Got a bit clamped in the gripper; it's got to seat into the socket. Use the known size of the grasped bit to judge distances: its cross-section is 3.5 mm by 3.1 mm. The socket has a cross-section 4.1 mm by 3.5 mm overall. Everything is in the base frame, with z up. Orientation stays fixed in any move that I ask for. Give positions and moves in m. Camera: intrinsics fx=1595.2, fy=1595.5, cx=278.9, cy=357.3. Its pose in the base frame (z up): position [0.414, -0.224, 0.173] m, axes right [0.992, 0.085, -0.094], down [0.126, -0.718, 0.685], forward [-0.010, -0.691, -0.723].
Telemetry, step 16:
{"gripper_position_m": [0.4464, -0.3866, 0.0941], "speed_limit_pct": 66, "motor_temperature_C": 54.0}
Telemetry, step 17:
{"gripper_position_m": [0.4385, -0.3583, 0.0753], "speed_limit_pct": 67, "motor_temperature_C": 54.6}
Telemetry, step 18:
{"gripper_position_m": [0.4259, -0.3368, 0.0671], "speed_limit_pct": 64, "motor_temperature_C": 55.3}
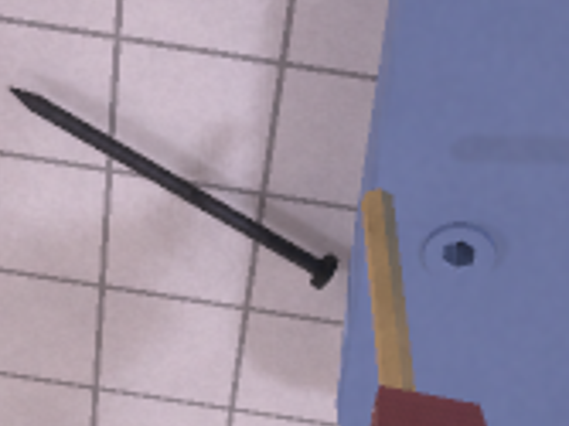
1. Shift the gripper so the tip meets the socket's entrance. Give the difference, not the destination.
[0.0106, -0.0114, -0.0060]
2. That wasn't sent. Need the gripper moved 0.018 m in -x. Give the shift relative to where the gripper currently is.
[-0.0180, 0.0000, 0.0000]
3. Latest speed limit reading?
64%
